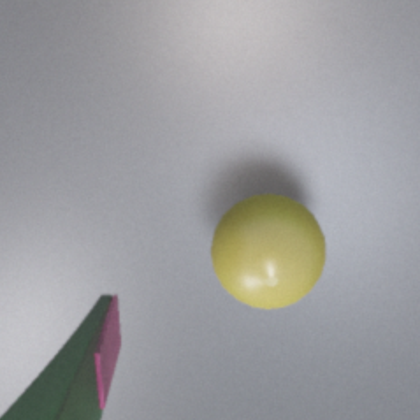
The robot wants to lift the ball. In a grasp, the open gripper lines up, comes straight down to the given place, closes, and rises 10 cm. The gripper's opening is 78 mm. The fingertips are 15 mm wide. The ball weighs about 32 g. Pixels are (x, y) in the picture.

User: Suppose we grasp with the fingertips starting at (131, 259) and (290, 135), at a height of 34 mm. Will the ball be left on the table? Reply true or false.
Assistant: true
